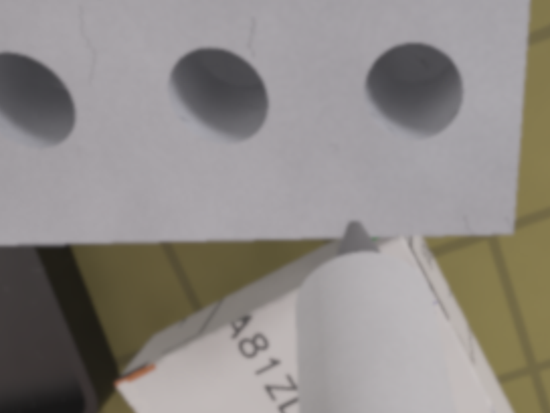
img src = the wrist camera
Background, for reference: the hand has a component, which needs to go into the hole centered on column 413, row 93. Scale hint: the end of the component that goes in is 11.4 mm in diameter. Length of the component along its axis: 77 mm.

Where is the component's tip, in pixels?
(354, 227)
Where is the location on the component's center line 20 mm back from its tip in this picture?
(365, 317)
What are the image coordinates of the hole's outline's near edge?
(417, 42)
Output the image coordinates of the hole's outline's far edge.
(410, 139)
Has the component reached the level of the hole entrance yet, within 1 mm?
No
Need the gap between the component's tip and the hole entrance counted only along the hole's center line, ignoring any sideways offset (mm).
5.7 mm
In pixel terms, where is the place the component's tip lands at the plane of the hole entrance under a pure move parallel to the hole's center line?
(356, 205)
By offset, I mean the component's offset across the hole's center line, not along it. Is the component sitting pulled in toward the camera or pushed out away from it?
Pushed out away from the camera, 17.0 mm.
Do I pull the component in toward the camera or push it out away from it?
Pull it in toward the camera, 17.0 mm.
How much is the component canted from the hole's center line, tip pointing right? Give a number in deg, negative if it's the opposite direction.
-6
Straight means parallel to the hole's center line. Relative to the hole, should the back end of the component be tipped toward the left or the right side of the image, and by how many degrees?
Toward the left side, 6 degrees
